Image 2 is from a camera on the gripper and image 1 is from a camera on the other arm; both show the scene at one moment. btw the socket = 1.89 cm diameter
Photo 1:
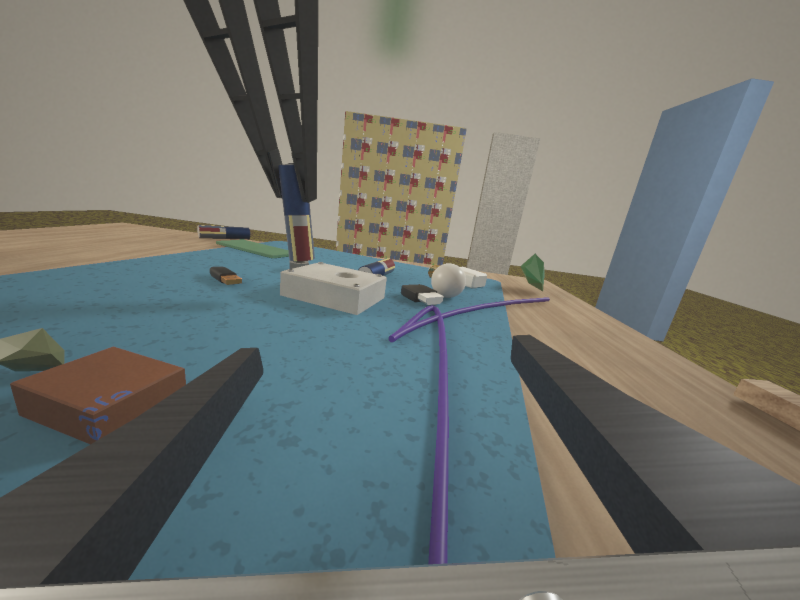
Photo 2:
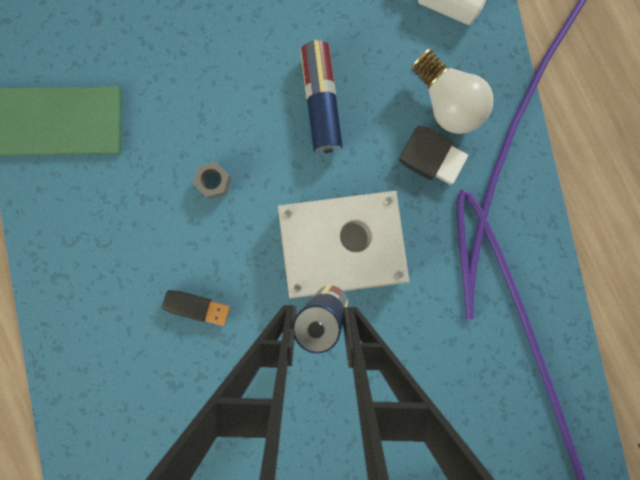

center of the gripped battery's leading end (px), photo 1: (302, 259)
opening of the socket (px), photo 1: (346, 274)
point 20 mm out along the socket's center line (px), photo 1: (348, 251)
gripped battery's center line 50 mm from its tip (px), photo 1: (294, 188)
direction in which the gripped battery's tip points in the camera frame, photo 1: [0.01, 0.96, 0.29]
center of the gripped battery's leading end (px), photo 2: (330, 302)
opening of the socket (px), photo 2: (356, 236)
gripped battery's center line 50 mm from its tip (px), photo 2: (320, 321)
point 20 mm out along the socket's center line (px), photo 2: (360, 233)
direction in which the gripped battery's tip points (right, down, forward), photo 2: [0.11, 0.00, 0.99]
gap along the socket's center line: 14 mm
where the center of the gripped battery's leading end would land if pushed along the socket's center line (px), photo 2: (329, 299)
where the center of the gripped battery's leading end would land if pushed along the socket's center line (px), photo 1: (301, 277)
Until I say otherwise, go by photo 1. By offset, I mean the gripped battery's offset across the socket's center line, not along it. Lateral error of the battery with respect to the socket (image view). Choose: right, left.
Left
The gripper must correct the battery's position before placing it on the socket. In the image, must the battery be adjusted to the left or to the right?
To the right
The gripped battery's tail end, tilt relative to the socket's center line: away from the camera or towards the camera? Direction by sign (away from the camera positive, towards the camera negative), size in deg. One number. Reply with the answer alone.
2
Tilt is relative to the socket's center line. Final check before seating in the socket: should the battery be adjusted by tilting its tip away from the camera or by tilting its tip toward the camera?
It should be adjusted by tilting its tip 2° away from the camera.
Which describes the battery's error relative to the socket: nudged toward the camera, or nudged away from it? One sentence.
It's nudged toward the camera.
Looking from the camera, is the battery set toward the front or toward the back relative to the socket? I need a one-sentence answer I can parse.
It is set toward the front.
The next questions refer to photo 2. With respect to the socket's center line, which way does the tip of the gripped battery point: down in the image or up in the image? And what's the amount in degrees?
up, 3°
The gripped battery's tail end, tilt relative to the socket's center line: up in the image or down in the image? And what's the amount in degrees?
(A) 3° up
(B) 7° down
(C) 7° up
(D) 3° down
D
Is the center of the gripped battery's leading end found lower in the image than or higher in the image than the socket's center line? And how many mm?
lower, 36 mm
